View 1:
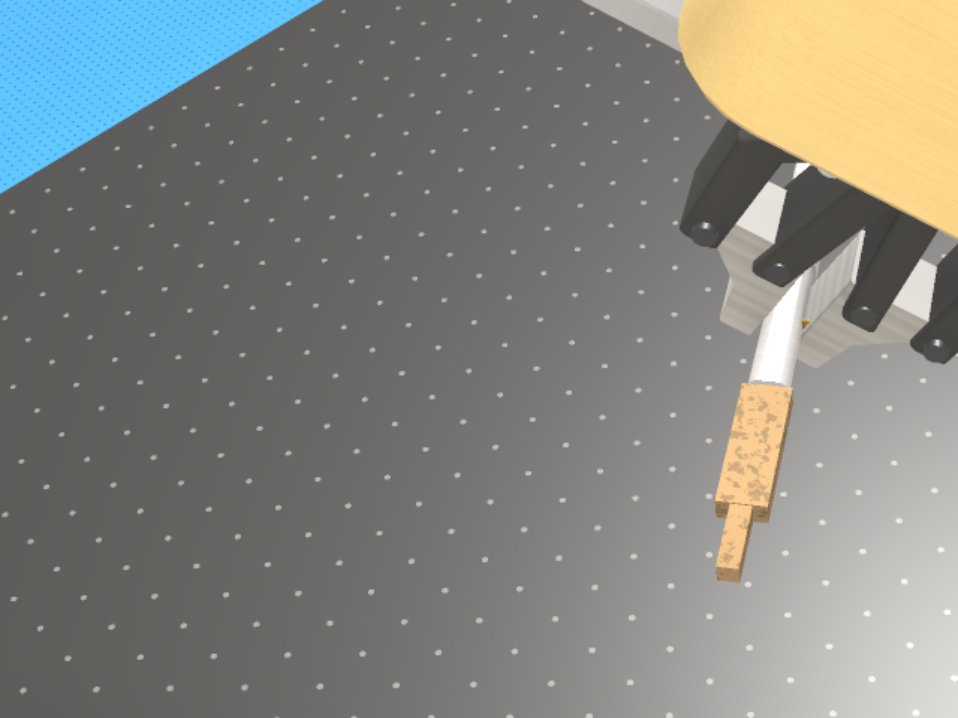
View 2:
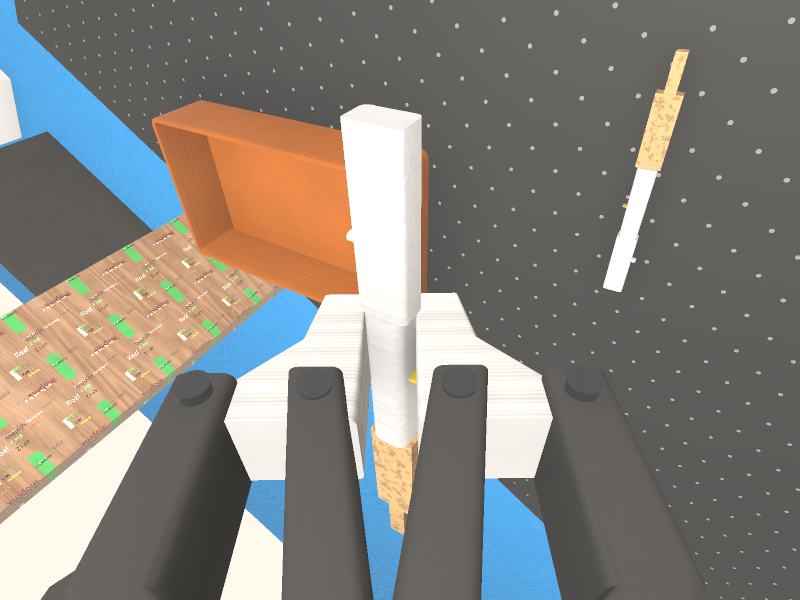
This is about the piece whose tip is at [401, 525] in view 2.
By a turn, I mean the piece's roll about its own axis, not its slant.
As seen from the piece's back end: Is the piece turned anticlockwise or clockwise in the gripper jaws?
Clockwise
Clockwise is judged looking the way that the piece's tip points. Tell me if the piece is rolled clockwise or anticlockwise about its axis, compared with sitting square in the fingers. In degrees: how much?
31° clockwise
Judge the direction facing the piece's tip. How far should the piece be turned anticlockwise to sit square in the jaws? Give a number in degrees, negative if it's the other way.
-31
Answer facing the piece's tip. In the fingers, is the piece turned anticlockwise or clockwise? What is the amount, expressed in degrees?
31° anticlockwise
